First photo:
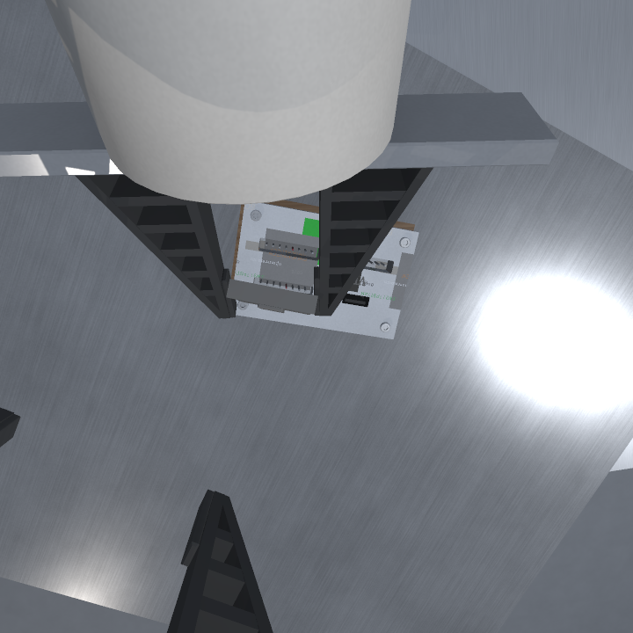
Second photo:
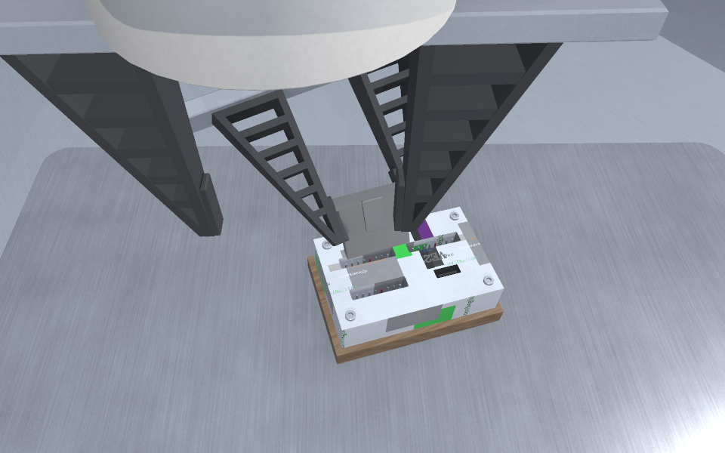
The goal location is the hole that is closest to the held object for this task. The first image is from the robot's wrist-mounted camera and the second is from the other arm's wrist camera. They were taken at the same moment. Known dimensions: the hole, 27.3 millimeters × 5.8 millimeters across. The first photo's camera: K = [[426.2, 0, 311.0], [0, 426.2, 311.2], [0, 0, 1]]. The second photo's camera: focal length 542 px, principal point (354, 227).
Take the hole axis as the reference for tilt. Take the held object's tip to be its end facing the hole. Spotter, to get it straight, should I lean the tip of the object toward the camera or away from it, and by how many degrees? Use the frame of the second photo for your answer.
Away from the camera, 13°
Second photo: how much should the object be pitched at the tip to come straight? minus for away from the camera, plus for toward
-13°
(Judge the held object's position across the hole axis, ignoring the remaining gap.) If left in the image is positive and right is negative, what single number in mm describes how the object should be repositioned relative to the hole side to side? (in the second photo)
-3 mm
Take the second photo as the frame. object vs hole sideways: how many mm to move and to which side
3 mm, right
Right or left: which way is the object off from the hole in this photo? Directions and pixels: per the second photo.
It's off to the left.
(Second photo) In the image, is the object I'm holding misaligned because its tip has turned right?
Yes
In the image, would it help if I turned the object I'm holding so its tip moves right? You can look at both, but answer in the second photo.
No
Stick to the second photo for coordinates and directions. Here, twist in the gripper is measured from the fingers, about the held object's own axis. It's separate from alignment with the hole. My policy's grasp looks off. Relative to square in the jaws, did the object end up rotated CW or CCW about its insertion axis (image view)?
CW
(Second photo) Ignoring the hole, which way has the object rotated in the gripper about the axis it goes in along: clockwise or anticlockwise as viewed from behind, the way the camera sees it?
clockwise
